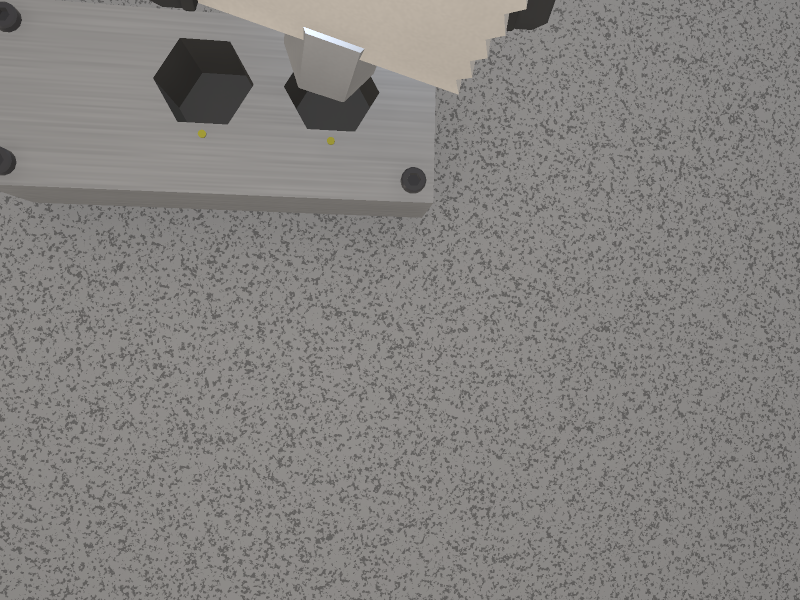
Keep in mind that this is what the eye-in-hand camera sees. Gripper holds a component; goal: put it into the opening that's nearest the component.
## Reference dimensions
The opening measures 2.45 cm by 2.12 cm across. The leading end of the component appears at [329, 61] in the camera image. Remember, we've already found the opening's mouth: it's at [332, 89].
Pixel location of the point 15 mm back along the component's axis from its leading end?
[338, 20]

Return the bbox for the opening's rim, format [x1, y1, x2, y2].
[286, 47, 376, 131]

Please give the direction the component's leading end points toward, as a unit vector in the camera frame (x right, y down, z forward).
[-0.27, 0.09, 0.96]

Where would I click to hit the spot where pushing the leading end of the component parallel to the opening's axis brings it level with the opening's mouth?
[331, 82]

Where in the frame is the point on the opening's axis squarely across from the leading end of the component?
[330, 69]

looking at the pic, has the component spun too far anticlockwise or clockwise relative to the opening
clockwise

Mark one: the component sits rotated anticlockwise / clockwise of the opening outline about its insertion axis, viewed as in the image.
clockwise

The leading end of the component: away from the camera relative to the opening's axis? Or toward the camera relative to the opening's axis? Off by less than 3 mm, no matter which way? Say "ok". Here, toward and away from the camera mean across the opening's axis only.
ok

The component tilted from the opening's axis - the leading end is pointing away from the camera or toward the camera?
toward

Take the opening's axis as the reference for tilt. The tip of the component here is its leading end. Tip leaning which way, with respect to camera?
Toward the camera.
